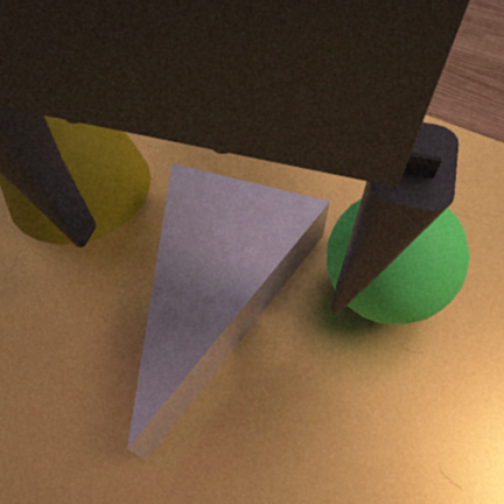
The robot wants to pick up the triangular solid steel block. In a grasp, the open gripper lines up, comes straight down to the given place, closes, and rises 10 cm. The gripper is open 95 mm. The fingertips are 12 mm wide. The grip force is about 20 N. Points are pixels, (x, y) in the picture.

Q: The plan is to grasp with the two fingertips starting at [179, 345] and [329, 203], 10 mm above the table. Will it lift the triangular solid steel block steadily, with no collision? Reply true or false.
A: false
